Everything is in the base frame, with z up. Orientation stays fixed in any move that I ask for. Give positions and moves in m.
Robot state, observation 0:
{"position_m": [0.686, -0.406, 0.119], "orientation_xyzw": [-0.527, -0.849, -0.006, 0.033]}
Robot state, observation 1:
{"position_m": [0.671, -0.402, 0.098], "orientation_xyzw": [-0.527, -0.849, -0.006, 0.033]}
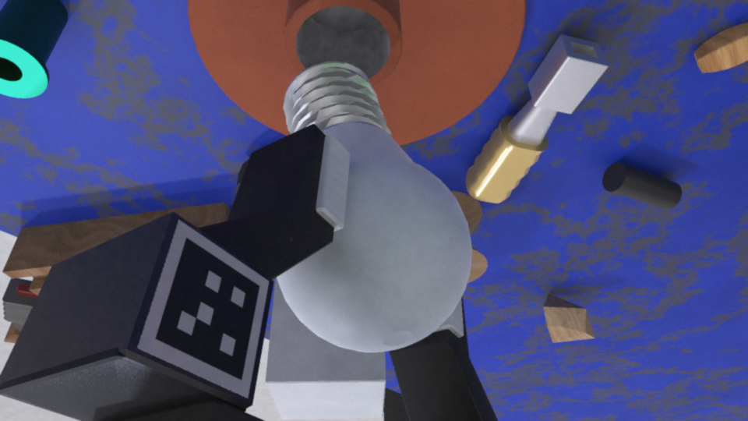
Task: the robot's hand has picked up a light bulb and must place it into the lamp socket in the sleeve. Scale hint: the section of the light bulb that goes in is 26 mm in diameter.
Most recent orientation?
[-0.527, -0.849, -0.006, 0.033]
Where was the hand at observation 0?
[0.686, -0.406, 0.119]
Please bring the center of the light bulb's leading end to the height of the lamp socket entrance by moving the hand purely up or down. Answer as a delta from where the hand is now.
[0.000, 0.000, -0.014]
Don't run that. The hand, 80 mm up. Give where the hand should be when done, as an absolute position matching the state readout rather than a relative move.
[0.671, -0.402, 0.178]
